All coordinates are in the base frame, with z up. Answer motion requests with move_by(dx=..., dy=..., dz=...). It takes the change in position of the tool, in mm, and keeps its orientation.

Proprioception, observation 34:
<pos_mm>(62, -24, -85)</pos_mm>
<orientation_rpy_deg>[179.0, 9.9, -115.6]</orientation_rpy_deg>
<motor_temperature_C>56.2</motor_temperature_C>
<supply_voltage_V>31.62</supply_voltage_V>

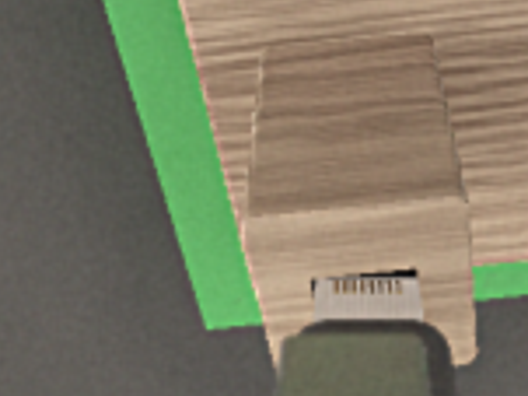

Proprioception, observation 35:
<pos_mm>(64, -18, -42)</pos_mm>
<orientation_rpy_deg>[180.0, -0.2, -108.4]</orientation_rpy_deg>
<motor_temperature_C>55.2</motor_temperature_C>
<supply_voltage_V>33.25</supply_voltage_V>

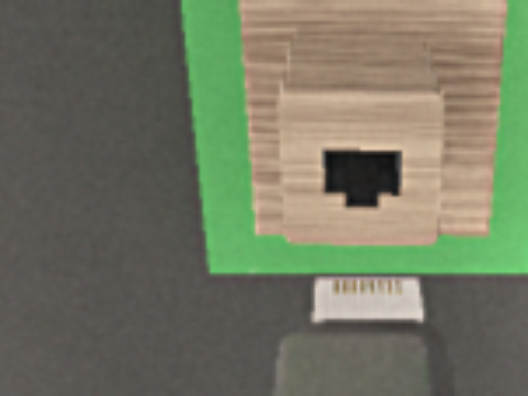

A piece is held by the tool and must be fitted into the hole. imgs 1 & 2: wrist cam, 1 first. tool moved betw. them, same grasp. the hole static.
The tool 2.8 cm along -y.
move_by(dx=0, dy=-28, dz=0)
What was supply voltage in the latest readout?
33.25 V
